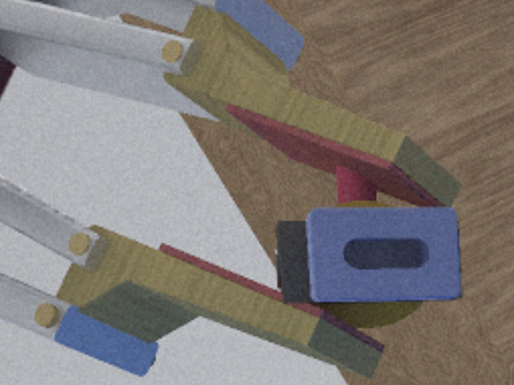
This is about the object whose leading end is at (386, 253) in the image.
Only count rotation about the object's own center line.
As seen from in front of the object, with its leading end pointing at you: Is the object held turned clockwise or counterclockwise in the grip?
counterclockwise
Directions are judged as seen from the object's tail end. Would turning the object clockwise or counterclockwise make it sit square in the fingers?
counterclockwise
